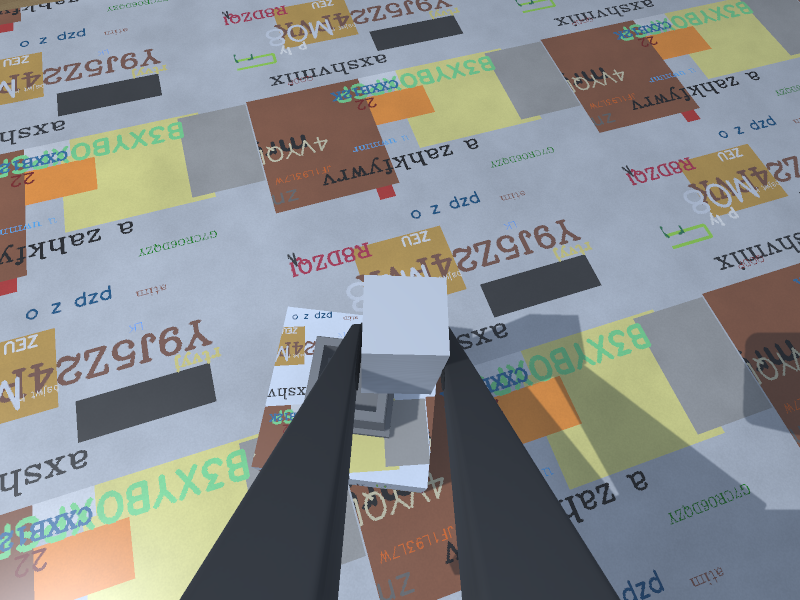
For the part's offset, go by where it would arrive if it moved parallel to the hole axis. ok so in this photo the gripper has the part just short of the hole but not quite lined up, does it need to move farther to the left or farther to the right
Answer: farther to the left
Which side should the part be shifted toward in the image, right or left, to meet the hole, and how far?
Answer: Left, 17.0 mm
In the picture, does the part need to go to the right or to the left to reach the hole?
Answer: It needs to go to the left.
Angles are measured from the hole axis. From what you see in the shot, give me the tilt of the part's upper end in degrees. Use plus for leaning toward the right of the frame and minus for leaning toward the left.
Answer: 3°
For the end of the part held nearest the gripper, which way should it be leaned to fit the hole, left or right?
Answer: left
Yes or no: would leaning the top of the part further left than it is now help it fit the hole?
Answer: yes
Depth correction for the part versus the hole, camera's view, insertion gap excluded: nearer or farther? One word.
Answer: farther
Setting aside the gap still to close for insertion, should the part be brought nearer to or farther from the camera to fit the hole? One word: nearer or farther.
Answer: farther
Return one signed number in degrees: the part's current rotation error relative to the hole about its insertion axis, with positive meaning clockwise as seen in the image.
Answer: -7
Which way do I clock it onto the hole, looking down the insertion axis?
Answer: Clockwise
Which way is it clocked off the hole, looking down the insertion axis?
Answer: Counterclockwise
